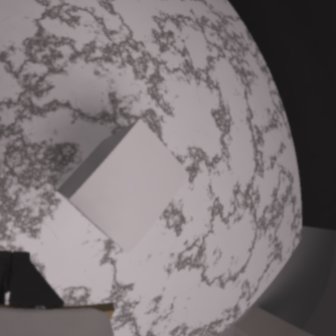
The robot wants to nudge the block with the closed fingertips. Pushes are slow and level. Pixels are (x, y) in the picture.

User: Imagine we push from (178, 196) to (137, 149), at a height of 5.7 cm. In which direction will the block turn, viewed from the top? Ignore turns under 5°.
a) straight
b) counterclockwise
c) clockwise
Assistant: b
